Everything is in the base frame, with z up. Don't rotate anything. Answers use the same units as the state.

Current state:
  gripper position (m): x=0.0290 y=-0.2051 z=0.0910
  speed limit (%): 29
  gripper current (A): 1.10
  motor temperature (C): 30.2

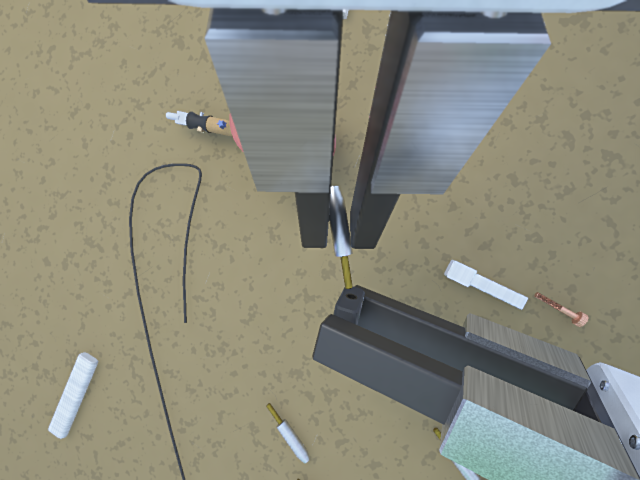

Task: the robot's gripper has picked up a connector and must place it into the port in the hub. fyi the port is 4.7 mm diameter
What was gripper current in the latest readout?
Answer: 1.10 A

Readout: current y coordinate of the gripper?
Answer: -0.2051 m
